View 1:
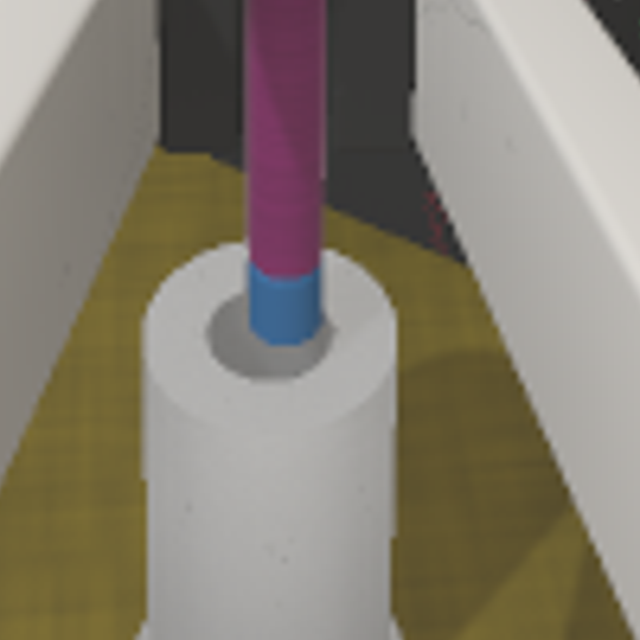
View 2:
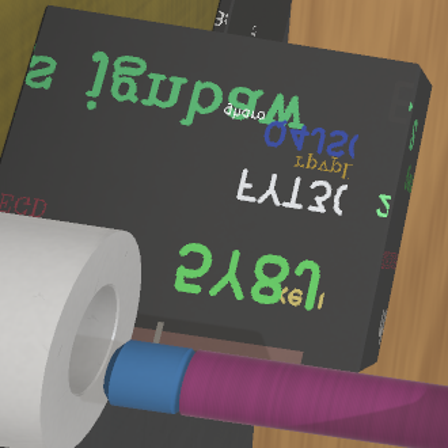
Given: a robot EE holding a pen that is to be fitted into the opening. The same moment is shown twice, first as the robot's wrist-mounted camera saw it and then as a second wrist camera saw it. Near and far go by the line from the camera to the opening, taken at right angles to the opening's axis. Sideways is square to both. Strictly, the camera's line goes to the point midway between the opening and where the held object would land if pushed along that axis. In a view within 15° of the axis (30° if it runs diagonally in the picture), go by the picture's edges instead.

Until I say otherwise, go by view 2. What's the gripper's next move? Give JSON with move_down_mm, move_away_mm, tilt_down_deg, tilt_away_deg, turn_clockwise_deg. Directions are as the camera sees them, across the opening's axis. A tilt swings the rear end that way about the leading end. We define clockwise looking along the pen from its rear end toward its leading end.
{"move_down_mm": -3.1, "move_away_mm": 1.6, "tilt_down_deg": 0, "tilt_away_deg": 0, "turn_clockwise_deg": 0}
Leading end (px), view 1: (285, 325)
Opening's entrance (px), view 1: (270, 331)
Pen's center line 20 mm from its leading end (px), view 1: (286, 156)
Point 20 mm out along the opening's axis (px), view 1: (270, 164)
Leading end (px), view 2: (113, 370)
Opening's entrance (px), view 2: (95, 339)
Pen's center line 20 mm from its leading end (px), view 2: (286, 396)
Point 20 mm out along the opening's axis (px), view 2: (265, 363)
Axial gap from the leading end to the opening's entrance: 3.7 mm
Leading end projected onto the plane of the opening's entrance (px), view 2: (81, 366)
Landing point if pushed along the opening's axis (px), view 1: (285, 355)
